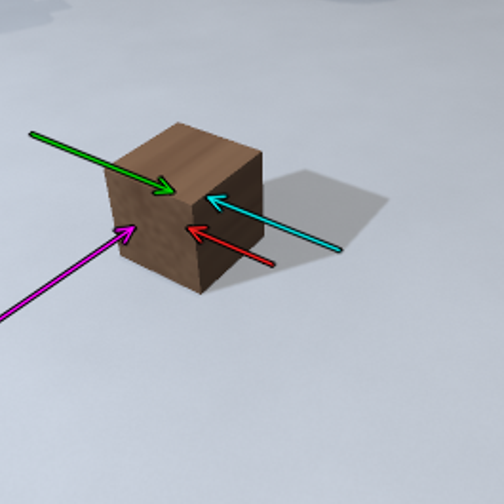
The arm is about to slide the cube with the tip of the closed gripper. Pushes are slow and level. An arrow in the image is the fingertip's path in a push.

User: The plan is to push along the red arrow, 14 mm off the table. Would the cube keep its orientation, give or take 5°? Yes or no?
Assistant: No
